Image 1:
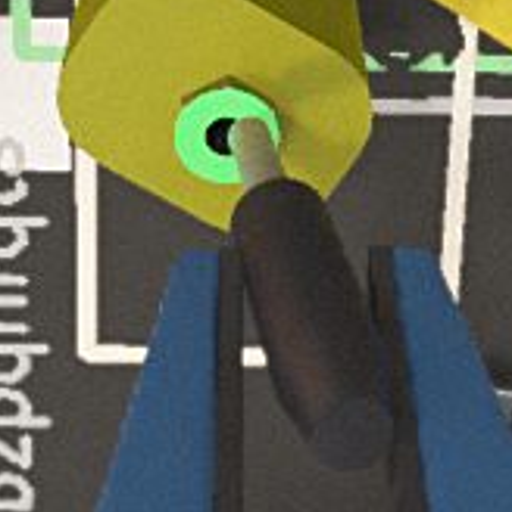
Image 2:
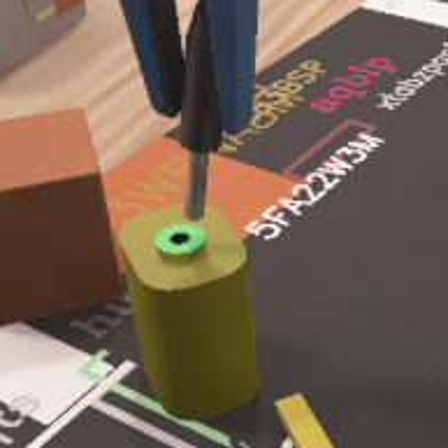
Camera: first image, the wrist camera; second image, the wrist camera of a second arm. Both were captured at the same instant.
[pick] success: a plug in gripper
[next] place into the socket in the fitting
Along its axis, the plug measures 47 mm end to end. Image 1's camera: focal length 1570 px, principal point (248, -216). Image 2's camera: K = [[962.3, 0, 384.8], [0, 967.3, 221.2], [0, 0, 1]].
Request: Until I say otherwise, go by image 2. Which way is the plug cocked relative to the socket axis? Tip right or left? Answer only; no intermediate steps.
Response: Left

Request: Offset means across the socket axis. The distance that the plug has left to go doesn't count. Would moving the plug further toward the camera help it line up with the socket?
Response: Yes

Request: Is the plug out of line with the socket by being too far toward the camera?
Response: No

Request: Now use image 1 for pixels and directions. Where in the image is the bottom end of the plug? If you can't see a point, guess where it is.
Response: (248, 133)

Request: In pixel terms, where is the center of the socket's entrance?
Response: (226, 136)

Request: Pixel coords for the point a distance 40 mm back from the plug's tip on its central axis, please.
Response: (331, 374)

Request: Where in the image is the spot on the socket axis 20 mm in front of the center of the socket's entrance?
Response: (223, 256)

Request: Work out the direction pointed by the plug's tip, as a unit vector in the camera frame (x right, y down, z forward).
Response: [-0.14, -0.20, 0.97]

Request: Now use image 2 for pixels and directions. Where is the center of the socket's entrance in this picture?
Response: (179, 238)

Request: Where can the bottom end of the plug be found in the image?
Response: (194, 217)

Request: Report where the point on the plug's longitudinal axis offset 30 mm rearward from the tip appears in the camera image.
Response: (204, 88)

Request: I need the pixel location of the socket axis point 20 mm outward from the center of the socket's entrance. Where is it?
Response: (167, 156)

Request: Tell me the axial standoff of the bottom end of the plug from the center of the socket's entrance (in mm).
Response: 4 mm

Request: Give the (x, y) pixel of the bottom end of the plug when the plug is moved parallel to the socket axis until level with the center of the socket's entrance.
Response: (196, 234)

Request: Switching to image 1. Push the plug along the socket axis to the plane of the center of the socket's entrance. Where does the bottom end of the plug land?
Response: (248, 110)
